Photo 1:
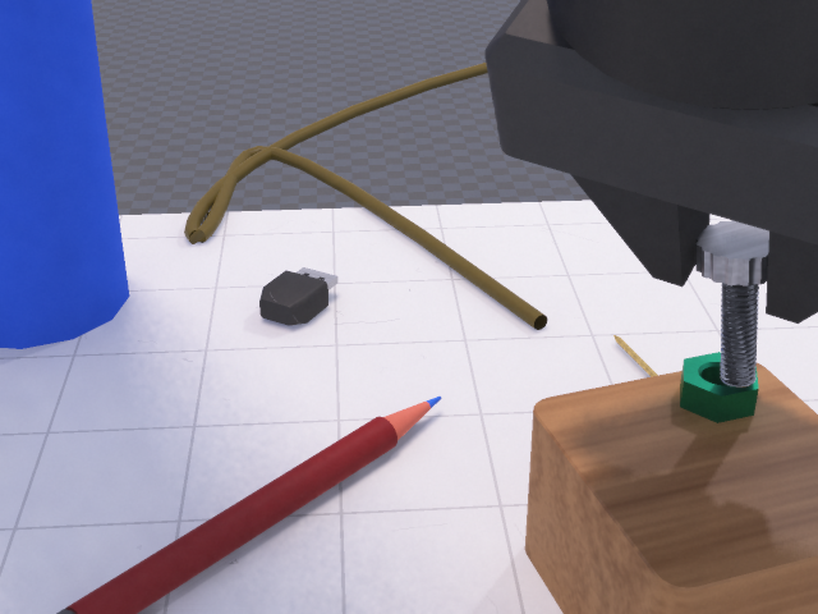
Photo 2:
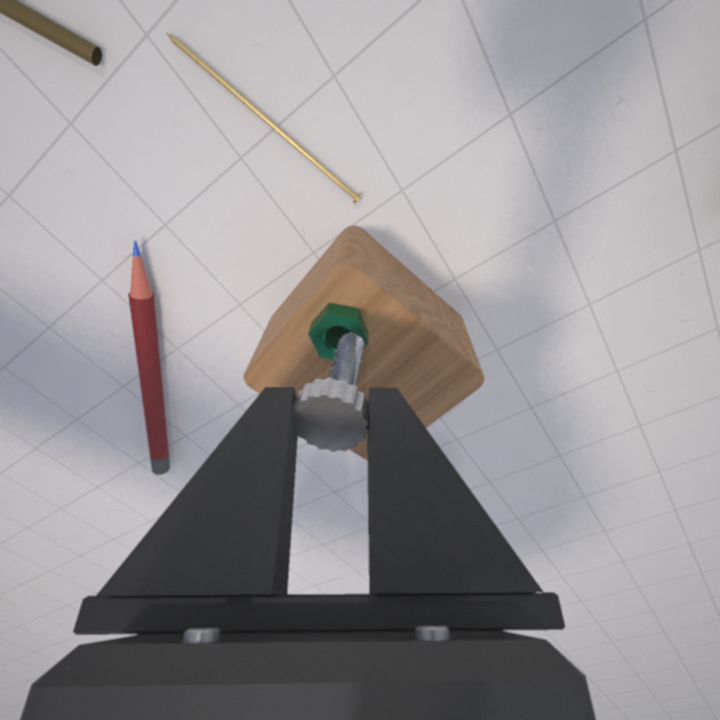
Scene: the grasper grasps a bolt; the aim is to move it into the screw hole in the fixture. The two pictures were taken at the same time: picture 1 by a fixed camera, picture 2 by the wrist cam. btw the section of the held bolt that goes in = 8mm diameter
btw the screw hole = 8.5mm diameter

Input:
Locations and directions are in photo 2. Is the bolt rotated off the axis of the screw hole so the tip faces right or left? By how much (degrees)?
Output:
6 deg right

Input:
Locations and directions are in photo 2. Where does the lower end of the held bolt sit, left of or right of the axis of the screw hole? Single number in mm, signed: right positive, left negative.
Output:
+4.4

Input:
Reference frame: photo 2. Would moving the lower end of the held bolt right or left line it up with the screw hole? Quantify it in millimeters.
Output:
4.4 mm left

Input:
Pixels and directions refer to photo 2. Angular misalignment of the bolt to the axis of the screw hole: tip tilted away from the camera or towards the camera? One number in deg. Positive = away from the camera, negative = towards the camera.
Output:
-3
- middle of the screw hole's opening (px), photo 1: (720, 373)
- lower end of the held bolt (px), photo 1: (737, 379)
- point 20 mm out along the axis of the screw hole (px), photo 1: (732, 297)
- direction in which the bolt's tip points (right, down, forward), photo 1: [0.11, 0.87, 0.48]
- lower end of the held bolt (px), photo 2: (352, 343)
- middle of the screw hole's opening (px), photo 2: (338, 339)
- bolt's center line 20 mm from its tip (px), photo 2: (340, 384)
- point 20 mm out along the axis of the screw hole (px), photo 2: (332, 377)
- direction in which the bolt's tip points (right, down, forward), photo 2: [0.14, -0.59, 0.79]
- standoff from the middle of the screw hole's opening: 0.6 mm
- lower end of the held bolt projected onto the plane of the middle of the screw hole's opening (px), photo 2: (352, 342)
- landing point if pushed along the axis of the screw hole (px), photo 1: (737, 381)
